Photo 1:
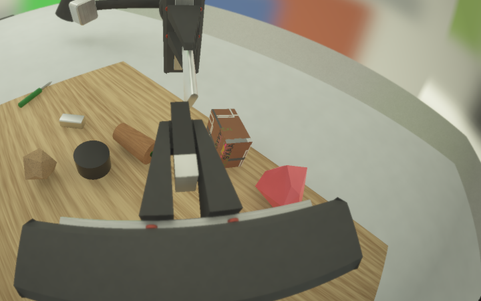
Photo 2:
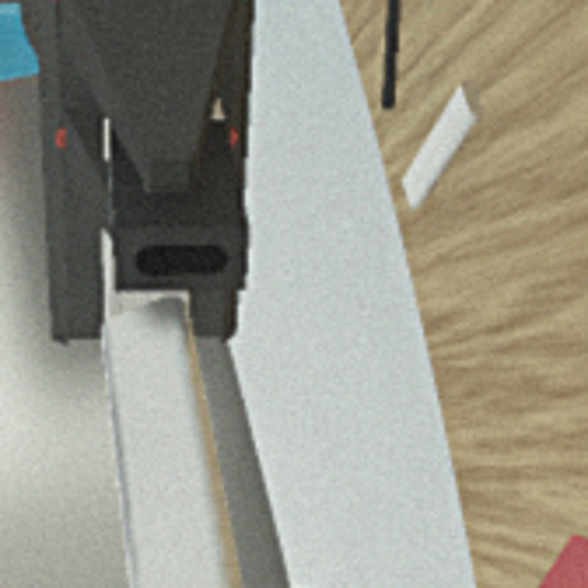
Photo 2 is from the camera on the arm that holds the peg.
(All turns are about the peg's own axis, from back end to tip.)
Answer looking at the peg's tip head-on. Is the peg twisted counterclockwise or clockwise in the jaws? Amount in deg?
clockwise, 23°
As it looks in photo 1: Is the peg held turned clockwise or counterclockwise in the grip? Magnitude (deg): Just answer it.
clockwise, 23°
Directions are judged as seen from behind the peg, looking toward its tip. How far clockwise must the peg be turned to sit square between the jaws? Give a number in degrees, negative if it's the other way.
+23
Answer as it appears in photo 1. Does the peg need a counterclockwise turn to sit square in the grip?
yes
